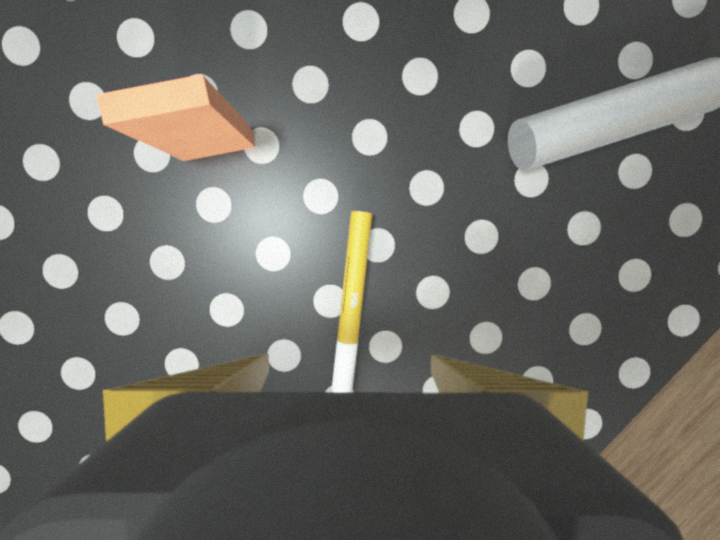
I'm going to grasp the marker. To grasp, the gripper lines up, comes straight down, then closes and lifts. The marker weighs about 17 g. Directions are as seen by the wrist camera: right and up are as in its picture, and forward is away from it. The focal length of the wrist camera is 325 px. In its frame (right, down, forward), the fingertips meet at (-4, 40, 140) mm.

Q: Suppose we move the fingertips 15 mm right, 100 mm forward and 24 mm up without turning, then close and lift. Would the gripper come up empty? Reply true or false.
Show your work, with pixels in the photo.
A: Open fingertips: (327, 291) and (421, 292)
Their height above the table: 19 mm
Way in: clear.
Between the pads: nothing. They close 3 mm short of it.
Answer: true

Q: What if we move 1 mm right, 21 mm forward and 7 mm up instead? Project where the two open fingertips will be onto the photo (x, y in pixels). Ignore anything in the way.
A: (283, 335) and (423, 336)

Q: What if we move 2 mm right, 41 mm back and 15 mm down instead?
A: (237, 450) and (466, 450)
